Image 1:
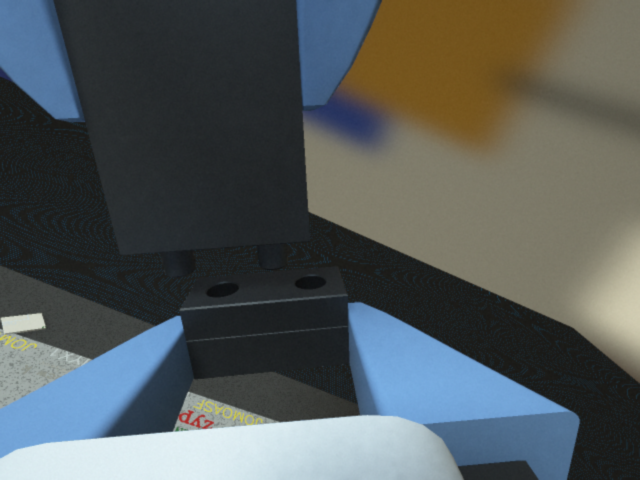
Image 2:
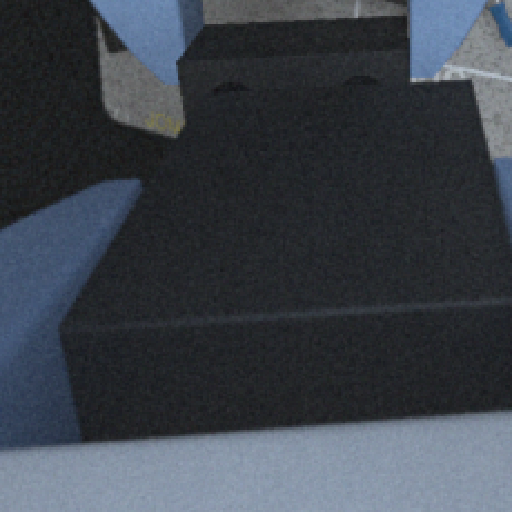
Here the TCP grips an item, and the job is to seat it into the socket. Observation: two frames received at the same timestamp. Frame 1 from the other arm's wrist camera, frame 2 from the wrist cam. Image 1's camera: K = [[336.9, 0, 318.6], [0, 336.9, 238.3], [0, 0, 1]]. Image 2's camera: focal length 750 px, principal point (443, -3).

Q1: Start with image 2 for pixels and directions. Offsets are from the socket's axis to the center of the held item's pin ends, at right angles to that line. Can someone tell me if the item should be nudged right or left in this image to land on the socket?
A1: It should be nudged left.

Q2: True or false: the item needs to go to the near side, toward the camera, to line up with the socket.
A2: False
